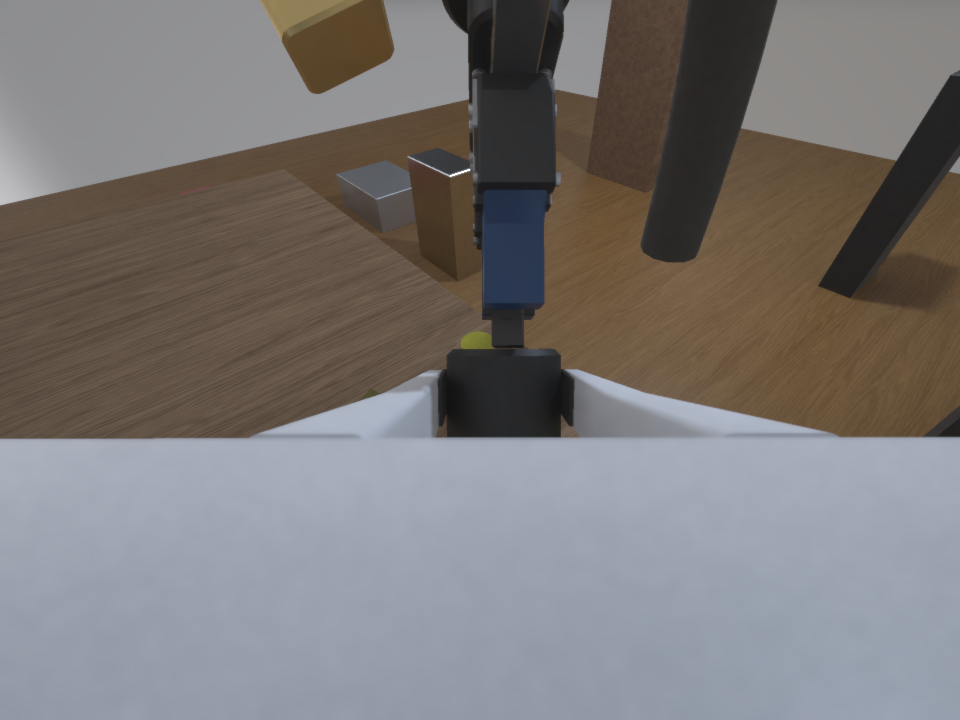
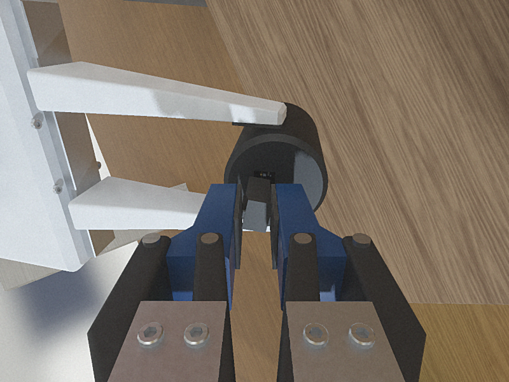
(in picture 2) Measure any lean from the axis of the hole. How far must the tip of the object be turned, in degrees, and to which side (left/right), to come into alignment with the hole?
6 degrees, right

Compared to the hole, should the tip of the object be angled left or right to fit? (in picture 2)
Right.

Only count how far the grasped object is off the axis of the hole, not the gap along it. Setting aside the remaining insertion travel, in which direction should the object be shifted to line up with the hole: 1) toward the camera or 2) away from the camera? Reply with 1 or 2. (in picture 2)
1

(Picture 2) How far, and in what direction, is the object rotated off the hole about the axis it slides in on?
10 degrees clockwise

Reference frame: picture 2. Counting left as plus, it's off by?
2.5 mm

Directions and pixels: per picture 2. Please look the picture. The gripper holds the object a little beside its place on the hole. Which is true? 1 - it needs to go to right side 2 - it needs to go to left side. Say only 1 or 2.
1

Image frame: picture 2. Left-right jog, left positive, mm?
-2.5 mm

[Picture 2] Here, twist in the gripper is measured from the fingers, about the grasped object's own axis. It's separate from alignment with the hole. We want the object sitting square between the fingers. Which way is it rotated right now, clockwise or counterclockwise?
Right now it's rotated clockwise, by 12°.

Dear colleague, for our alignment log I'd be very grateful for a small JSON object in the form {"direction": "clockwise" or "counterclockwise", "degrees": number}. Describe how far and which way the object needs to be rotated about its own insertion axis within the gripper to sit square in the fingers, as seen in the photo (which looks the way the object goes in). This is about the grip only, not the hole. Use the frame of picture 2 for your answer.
{"direction": "counterclockwise", "degrees": 12}
